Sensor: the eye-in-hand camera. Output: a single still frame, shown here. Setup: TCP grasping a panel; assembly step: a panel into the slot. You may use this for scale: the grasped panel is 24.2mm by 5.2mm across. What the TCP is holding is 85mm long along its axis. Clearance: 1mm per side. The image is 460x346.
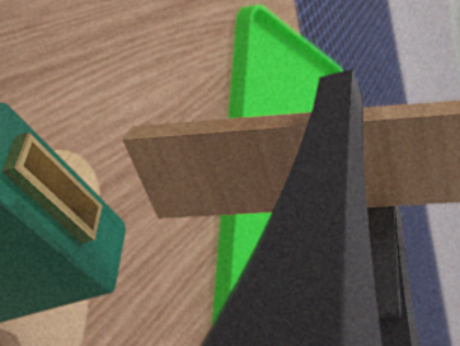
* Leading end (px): [144, 173]
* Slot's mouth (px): [64, 188]
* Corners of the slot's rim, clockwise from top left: [32, 141], [98, 206], [93, 230], [23, 166]
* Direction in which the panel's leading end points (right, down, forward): [-0.98, 0.08, 0.16]
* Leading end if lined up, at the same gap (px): [132, 168]
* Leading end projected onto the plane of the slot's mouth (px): [78, 193]

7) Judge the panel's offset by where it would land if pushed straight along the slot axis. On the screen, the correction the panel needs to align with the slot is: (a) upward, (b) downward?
(a) upward

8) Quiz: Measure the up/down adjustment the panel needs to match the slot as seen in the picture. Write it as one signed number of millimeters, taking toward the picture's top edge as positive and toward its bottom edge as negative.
+2.1 mm

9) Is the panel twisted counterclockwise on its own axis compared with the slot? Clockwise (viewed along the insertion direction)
No

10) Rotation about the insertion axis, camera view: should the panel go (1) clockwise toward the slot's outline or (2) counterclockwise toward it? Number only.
2

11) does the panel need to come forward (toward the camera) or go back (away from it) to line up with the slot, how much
forward, 4.8 mm

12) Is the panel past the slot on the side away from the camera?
Yes

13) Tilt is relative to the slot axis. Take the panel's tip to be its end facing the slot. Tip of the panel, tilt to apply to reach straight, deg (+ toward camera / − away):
3.7°

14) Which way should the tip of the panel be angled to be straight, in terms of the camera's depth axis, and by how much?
Toward the camera, 3.7°
